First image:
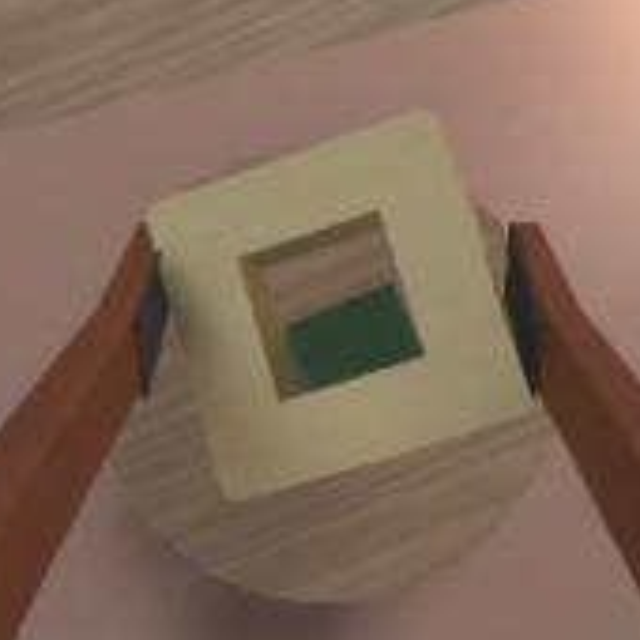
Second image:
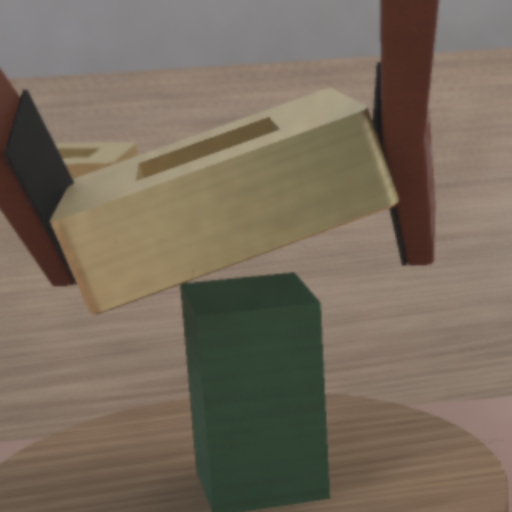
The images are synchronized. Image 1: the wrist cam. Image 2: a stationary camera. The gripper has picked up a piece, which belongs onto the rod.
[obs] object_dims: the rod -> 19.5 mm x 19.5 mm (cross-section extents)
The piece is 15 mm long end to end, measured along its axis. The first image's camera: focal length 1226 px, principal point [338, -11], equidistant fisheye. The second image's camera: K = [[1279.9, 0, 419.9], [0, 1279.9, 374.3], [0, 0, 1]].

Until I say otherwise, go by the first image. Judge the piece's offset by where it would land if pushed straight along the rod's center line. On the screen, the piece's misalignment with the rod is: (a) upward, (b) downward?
(a) upward

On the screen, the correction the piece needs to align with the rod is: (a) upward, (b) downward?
(b) downward

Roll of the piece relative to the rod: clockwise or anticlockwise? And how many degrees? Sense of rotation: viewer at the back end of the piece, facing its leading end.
6 degrees clockwise

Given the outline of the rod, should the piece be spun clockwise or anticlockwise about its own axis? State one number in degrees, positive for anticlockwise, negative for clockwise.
6

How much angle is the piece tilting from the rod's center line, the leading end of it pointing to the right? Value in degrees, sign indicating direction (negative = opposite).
17

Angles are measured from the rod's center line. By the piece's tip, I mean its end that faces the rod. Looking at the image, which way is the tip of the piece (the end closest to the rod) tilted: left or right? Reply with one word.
right

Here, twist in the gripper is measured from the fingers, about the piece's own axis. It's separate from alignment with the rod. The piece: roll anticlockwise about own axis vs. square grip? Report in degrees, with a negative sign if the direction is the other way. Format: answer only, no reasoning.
17

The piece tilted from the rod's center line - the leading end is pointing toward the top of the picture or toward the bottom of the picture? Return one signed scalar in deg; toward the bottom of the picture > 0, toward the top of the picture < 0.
-1

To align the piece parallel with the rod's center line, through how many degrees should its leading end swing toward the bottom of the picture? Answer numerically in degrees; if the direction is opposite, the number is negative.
1

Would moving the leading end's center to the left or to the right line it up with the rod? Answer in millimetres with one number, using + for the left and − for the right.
-3

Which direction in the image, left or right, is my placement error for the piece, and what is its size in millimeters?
Left, 3 mm
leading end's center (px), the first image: [350, 312]
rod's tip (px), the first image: [362, 356]
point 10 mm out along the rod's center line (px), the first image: [367, 352]
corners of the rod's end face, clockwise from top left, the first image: [285, 325], [391, 281], [438, 385], [331, 431]
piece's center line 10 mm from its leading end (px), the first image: [336, 308]
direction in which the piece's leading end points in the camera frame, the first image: [0.23, 0.32, 0.92]
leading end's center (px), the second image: [238, 232]
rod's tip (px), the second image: [248, 292]
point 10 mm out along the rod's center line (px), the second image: [244, 232]
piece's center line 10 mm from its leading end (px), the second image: [216, 175]
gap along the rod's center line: 8 mm
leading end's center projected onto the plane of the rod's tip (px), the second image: [242, 281]
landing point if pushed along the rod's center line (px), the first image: [346, 317]
